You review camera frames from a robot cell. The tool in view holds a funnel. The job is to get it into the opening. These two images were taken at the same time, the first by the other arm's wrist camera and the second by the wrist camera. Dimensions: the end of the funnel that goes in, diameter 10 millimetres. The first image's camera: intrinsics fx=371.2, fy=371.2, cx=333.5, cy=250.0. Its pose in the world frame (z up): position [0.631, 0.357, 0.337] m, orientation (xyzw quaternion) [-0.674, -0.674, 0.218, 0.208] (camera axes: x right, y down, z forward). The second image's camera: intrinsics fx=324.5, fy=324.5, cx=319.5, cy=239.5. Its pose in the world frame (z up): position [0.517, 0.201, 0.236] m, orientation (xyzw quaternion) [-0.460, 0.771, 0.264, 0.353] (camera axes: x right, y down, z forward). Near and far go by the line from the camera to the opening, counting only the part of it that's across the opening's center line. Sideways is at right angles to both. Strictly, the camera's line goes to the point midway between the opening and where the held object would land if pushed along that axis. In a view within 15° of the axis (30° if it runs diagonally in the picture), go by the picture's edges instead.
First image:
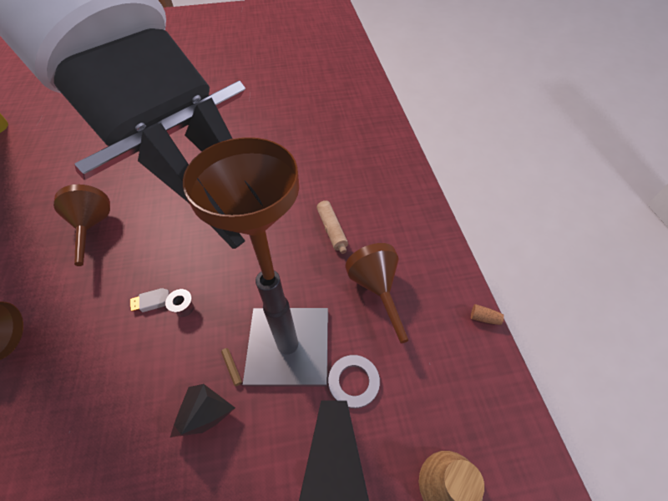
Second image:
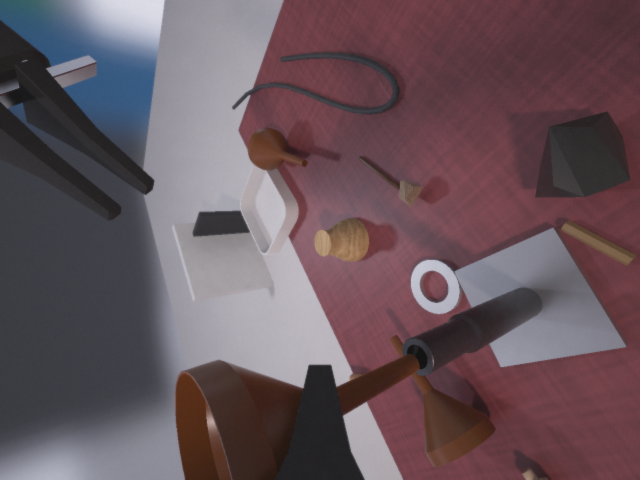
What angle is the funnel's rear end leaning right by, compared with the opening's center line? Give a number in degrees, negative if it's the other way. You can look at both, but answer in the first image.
1

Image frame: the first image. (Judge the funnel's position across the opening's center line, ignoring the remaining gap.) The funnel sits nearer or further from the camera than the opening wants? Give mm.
Further, 1 mm.

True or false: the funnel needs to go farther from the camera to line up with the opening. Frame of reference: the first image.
False
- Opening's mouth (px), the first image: (267, 279)
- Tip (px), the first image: (268, 274)
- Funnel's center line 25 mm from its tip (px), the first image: (263, 253)
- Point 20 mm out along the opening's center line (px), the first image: (262, 263)
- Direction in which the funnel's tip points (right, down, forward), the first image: [0.00, 0.58, 0.81]
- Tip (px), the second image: (411, 363)
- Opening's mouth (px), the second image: (417, 356)
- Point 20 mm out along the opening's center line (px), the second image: (387, 371)
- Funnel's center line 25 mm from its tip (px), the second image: (373, 383)
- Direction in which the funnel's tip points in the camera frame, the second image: [0.79, -0.09, 0.61]
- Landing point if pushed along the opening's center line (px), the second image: (416, 360)
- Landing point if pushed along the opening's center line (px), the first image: (269, 277)
